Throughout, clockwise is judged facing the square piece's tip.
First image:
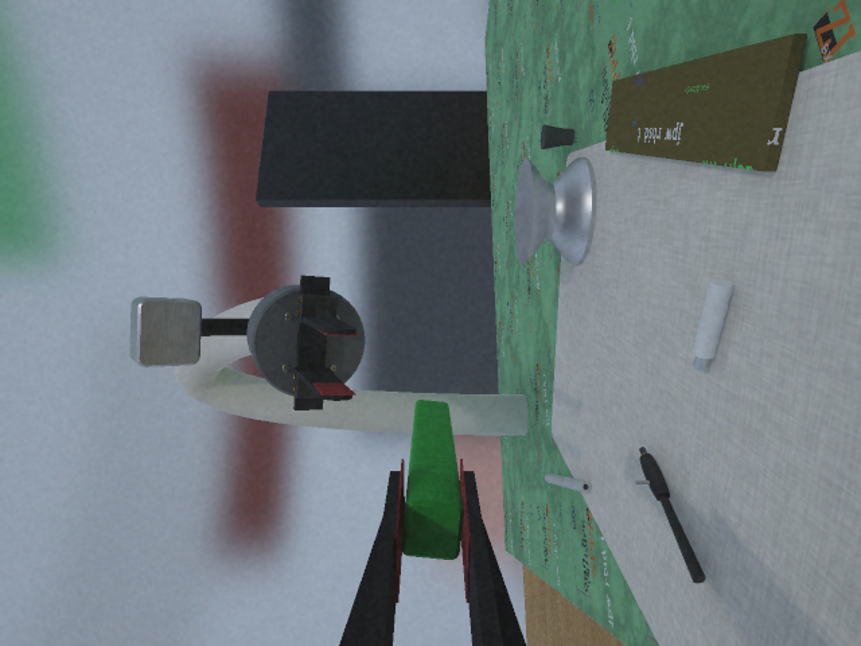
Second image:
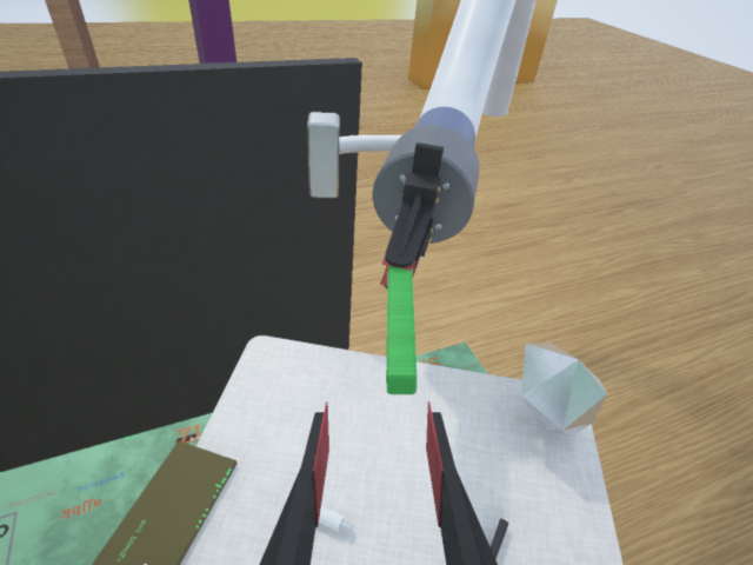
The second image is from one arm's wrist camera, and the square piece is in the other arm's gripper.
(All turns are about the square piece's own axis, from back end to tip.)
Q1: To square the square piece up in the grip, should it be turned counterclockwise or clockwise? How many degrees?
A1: Clockwise, 6°

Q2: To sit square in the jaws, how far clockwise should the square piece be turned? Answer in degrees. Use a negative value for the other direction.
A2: 6
